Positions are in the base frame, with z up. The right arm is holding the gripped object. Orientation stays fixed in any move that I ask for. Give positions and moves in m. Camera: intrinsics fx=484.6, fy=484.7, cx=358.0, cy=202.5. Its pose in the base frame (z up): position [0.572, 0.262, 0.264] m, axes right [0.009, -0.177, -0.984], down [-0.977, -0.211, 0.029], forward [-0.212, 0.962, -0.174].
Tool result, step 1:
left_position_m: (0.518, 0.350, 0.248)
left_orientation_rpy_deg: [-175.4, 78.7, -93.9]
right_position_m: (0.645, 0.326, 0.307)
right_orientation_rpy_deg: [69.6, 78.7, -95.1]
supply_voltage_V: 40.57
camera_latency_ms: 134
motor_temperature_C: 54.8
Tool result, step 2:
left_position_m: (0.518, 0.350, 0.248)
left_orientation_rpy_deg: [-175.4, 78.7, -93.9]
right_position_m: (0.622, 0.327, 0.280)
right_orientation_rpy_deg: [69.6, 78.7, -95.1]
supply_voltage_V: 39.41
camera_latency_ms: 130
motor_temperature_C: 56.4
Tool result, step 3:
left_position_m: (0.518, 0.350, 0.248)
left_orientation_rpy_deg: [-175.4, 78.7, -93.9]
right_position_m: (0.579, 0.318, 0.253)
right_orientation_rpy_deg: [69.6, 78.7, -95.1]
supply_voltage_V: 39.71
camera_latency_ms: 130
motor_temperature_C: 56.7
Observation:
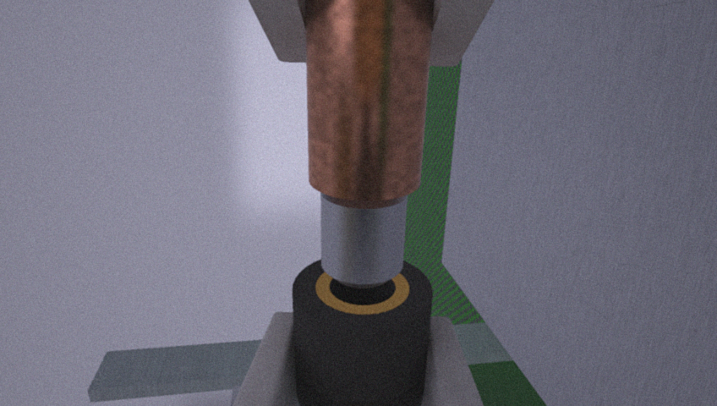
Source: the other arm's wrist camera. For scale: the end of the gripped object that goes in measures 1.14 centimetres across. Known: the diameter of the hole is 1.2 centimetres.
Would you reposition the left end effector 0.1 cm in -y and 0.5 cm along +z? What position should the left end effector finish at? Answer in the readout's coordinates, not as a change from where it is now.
(0.518, 0.349, 0.253)

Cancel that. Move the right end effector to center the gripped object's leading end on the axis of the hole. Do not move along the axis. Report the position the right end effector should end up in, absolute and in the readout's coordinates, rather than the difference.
(0.582, 0.333, 0.250)

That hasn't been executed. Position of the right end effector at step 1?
(0.645, 0.326, 0.307)
